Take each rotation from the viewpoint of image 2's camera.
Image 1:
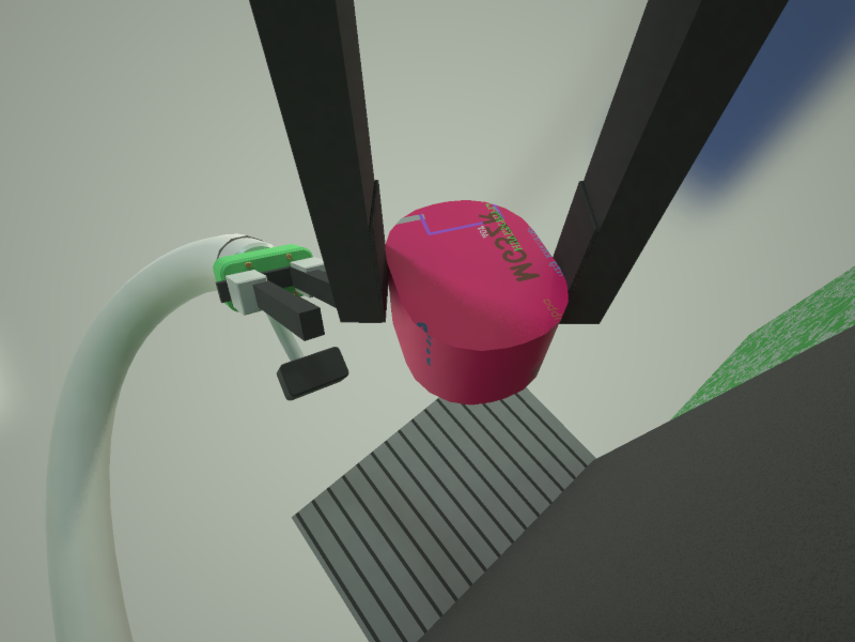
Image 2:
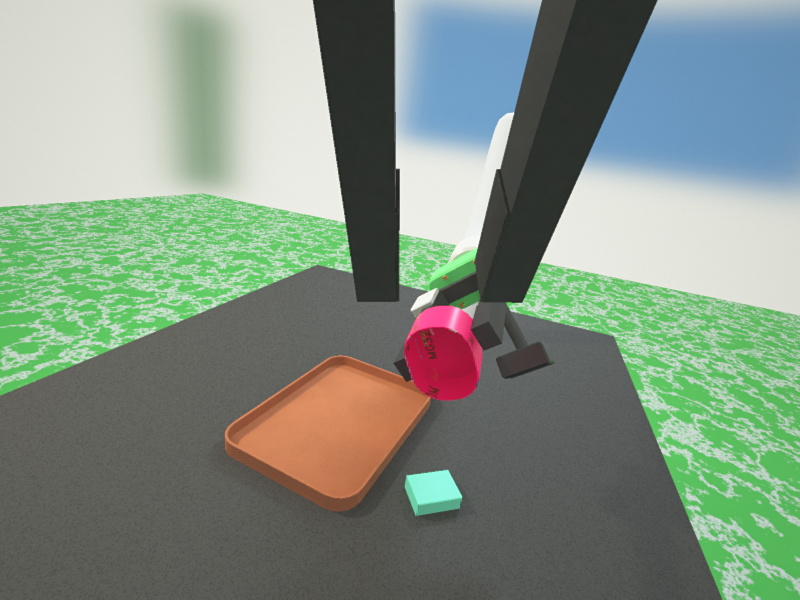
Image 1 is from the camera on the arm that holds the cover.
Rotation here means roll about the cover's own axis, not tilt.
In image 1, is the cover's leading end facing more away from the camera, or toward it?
away
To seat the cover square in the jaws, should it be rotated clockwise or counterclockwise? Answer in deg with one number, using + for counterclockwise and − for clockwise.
+18
